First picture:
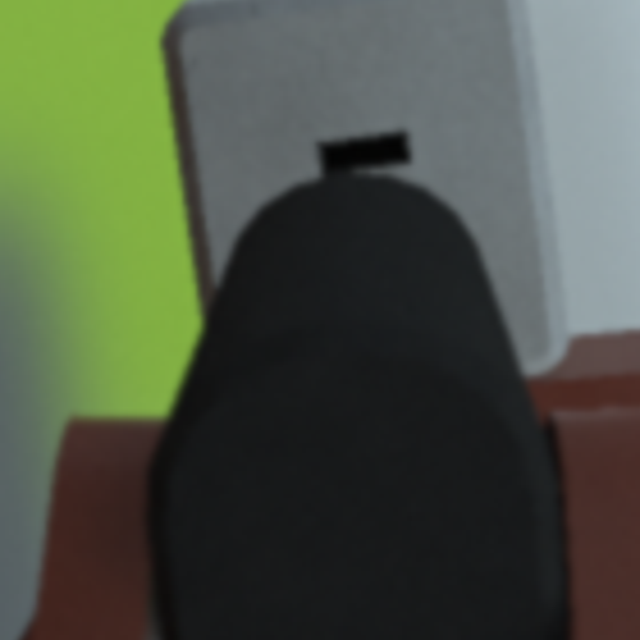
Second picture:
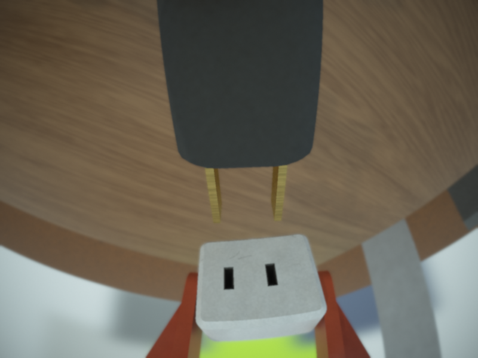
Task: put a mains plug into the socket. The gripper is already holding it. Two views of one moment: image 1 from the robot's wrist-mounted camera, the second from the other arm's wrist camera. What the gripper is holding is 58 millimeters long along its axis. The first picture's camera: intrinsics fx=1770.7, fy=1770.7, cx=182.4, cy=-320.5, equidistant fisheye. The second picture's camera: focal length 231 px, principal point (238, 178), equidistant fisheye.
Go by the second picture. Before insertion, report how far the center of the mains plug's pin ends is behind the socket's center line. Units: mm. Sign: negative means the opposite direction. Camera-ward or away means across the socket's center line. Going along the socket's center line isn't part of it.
1.9

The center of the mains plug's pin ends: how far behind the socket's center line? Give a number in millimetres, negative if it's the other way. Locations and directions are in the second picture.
1.9

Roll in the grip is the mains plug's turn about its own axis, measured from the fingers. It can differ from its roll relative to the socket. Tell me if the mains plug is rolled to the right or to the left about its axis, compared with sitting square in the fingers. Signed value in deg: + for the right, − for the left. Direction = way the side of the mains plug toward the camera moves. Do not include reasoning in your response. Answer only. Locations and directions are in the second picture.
5.3

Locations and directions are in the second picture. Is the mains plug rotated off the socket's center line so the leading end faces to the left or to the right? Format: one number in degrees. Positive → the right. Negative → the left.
-2.1

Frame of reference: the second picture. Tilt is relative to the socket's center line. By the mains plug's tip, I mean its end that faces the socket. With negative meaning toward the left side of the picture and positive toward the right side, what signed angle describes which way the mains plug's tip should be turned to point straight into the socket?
+2.1°

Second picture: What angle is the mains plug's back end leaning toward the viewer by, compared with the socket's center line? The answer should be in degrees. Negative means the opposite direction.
-1.4
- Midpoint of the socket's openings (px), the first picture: (374, 225)
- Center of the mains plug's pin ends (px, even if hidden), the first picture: (360, 297)
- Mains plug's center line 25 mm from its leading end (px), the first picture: (360, 391)
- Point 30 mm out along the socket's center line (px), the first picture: (390, 315)
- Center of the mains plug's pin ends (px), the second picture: (246, 213)
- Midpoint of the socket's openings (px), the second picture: (250, 276)
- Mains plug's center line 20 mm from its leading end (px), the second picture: (244, 127)
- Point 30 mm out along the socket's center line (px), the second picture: (244, 205)
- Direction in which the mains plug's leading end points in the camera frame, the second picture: [0.04, 0.81, 0.59]
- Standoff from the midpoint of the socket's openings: 25.7 mm
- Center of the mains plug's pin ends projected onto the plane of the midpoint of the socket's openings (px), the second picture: (251, 271)
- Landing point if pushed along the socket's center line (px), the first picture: (351, 223)
